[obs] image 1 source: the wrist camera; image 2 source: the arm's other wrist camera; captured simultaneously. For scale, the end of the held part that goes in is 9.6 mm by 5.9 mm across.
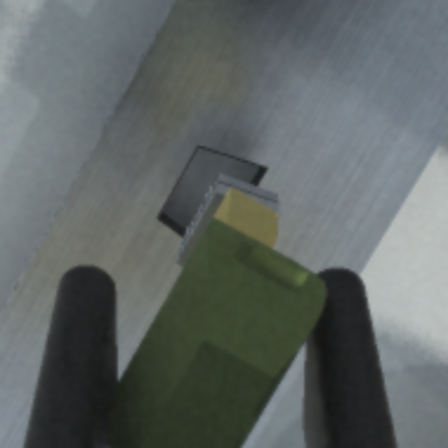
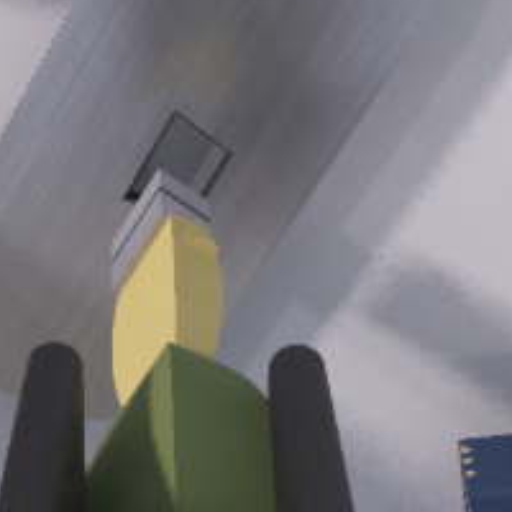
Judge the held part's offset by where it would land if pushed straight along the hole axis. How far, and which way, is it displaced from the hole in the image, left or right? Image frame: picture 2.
1.3 mm left
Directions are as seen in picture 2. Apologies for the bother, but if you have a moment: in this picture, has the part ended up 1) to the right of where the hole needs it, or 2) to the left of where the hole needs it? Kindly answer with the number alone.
2
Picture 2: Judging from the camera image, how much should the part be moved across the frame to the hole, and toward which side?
1.3 mm toward the right
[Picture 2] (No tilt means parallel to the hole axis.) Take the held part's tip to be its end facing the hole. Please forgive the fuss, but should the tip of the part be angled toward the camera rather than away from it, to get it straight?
No
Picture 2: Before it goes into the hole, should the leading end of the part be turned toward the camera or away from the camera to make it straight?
away
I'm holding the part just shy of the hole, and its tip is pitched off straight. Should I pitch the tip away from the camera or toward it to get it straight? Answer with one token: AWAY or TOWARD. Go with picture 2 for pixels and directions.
AWAY
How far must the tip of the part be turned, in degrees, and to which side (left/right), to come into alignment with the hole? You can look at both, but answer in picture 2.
5 degrees, right
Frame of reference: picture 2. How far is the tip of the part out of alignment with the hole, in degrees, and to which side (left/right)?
5 degrees, left
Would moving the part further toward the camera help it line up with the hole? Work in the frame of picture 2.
Yes
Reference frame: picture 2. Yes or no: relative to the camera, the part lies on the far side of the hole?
Yes
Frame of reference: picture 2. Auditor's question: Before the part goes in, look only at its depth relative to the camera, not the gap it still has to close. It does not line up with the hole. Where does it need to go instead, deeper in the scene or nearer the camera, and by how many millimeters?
Nearer the camera, 0.9 mm
